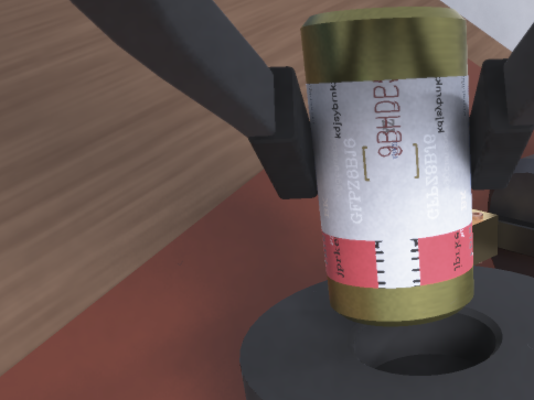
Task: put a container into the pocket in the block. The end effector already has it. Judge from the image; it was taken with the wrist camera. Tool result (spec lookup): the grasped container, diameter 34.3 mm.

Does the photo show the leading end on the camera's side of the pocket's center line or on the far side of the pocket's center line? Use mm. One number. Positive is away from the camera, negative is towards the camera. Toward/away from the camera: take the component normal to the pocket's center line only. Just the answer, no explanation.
-0.8
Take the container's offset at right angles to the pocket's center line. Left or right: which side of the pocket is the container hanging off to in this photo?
left
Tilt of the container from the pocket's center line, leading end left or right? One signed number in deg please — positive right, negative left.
1
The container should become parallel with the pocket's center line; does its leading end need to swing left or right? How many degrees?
left, 1°
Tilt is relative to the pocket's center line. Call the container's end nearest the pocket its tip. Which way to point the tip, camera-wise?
Away from the camera.
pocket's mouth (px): (424, 335)
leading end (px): (402, 303)
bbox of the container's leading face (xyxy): [339, 284, 465, 326]
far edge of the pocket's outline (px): (422, 305)
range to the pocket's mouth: 16.1 cm
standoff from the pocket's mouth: 9.3 mm
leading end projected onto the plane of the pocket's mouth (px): (404, 337)
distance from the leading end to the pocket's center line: 5.1 mm
